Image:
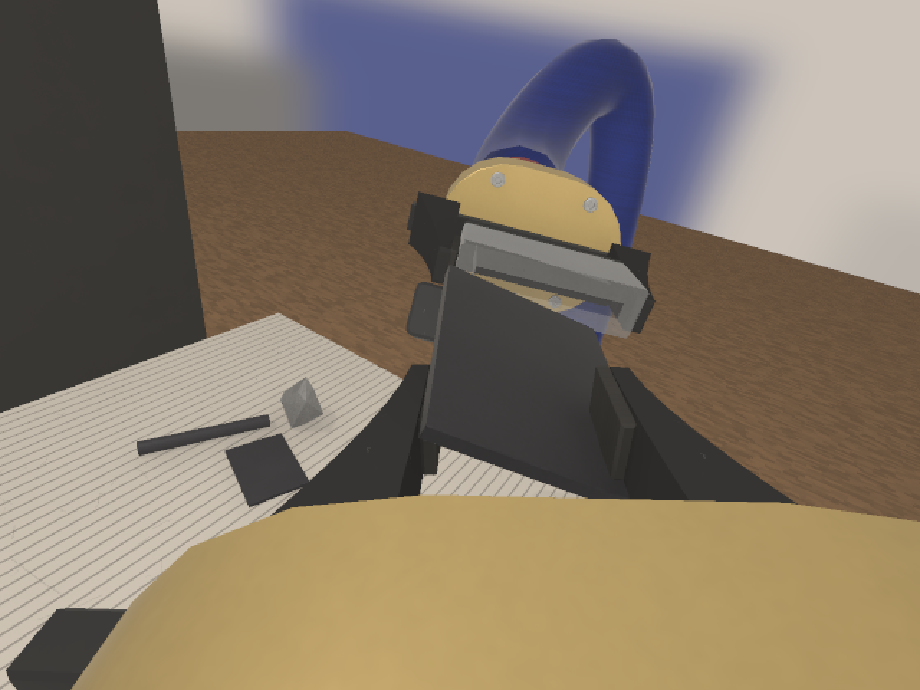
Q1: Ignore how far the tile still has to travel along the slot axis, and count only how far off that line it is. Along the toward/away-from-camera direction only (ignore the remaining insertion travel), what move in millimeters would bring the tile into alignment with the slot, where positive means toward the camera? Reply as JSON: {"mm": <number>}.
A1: {"mm": -4.6}
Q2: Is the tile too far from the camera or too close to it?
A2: Too close to the camera, by 4.6 mm.
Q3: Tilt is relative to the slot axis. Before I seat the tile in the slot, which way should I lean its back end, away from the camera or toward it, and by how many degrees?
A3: Toward the camera, by 5 degrees.
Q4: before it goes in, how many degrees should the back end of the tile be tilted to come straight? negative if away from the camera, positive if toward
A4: +5°
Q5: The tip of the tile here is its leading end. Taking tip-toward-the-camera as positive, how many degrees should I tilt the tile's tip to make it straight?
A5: -5 degrees
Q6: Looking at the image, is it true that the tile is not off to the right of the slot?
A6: Yes
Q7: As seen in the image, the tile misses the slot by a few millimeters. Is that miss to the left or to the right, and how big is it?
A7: To the left, 7.0 mm
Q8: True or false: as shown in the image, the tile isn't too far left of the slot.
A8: False
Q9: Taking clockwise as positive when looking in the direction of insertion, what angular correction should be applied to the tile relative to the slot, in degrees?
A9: -11°
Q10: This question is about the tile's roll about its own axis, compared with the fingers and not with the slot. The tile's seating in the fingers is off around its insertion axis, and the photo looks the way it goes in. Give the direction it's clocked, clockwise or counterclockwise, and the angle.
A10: clockwise, 25°
